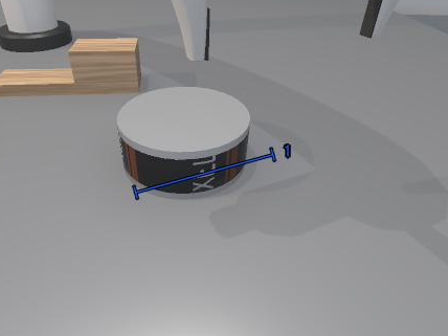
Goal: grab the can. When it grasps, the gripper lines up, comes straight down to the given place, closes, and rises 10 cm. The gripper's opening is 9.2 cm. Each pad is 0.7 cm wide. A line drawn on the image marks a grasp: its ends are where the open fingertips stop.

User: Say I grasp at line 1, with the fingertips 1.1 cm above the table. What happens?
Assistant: It slips out as the fingers close.
